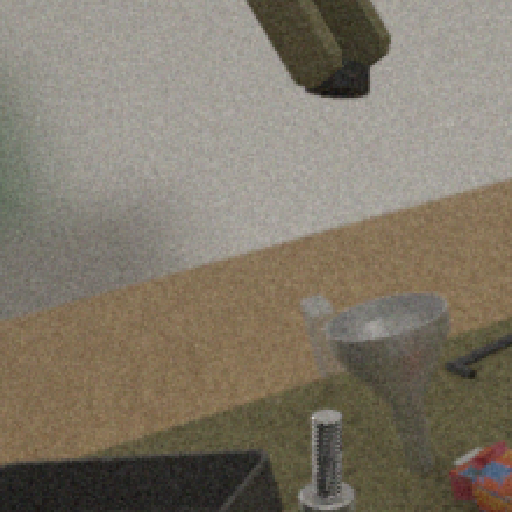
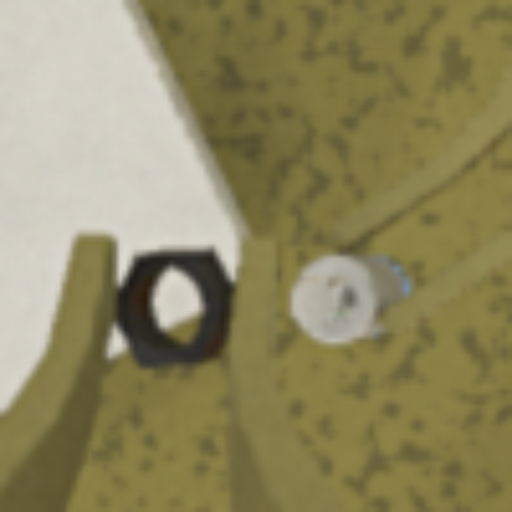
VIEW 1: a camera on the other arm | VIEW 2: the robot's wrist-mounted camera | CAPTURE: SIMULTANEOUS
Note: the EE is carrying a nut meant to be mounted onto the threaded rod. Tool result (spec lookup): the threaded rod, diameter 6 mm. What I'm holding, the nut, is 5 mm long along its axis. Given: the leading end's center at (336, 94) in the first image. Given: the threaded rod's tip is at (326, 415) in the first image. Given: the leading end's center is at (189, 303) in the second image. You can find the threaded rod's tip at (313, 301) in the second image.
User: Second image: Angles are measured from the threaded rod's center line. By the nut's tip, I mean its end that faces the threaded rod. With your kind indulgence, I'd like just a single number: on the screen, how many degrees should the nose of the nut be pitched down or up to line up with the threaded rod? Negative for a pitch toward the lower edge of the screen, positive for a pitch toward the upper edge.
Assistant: -5°
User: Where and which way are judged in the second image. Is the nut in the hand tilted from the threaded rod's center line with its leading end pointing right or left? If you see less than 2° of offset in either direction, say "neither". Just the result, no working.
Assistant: Right
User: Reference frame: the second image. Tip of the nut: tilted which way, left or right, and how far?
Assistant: 11° to the right
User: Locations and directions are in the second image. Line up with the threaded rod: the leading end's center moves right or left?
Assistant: Right
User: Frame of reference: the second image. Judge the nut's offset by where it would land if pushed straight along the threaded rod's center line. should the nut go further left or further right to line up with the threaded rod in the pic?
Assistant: further right
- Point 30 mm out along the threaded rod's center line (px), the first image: (327, 262)
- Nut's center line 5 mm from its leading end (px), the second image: (165, 309)
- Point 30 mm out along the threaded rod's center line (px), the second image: (267, 306)
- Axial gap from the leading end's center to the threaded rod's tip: 59.7 mm
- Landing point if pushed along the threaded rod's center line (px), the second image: (301, 293)
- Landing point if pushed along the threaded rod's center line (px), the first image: (335, 414)
